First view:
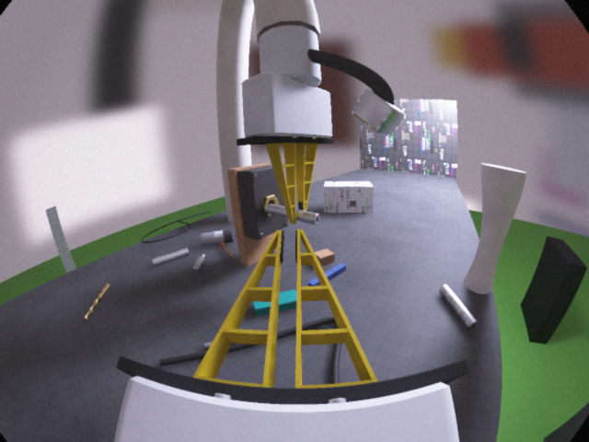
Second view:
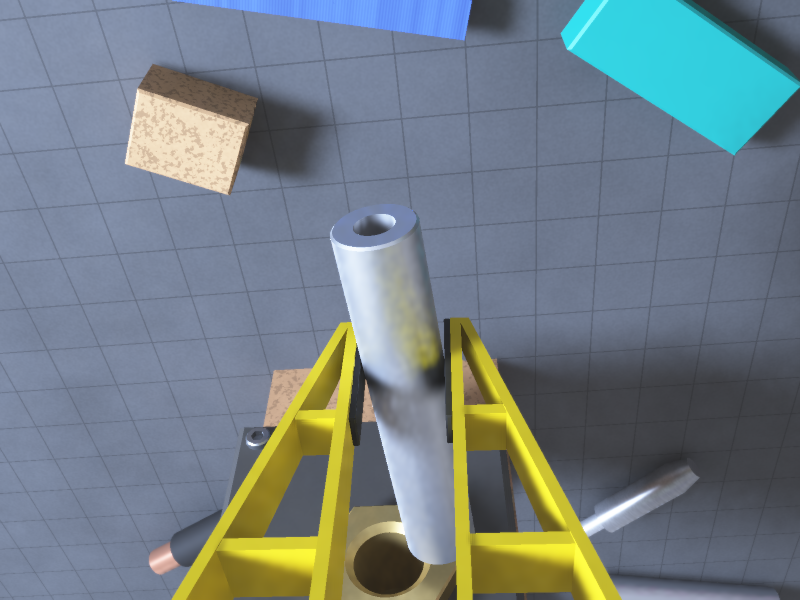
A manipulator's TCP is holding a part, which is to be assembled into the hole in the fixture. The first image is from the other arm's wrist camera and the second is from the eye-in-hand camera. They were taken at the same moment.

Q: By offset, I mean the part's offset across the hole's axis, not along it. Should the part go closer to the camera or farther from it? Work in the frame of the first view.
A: Farther
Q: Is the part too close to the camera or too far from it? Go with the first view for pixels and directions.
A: Too close
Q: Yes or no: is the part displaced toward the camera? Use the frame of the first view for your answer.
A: Yes
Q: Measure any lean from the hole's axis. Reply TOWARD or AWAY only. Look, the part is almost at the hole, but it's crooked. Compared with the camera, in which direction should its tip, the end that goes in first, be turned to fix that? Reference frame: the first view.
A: AWAY
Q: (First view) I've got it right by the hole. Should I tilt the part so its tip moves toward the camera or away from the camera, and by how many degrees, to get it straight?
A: Tip away from the camera, 6°
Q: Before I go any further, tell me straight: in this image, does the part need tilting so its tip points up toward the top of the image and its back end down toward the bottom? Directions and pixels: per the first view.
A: No
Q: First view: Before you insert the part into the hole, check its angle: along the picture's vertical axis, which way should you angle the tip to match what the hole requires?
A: Down
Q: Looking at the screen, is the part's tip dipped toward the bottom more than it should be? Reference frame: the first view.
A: No
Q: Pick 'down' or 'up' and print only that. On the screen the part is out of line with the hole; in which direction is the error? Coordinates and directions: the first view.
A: down
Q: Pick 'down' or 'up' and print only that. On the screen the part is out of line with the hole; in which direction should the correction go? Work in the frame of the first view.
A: up
